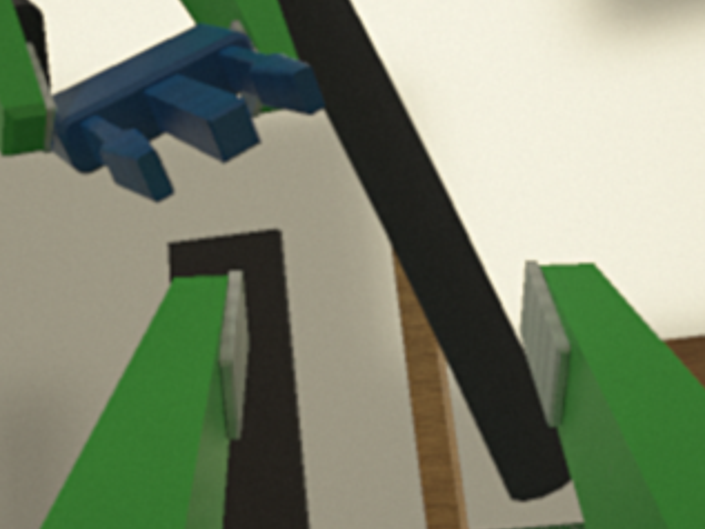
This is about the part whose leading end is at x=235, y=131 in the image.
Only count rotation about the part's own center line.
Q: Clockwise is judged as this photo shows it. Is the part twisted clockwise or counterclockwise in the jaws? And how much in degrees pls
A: 19 degrees counterclockwise
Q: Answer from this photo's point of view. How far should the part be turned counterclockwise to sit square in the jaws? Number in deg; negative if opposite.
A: -19
